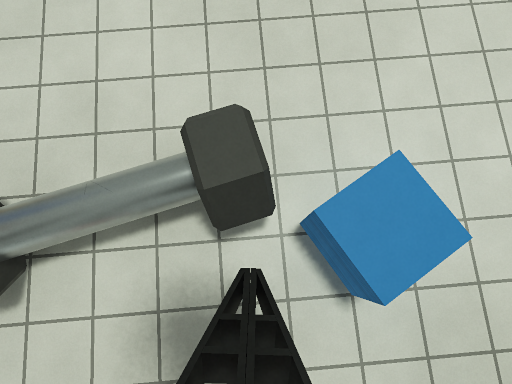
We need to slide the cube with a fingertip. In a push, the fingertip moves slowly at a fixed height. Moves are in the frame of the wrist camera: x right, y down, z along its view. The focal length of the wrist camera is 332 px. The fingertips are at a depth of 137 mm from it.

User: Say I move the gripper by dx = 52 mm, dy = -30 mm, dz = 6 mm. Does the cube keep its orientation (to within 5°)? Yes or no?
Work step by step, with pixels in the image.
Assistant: The push goes from [250, 279] to [371, 206].
In the image, it goes mostly right.
The center of mass is at [373, 229]. Projected to the push's height, it's at [385, 225].
The push's line passes above the center of mass.
Pushing right, above the center of mass, turns it clockwise.
Answer: No
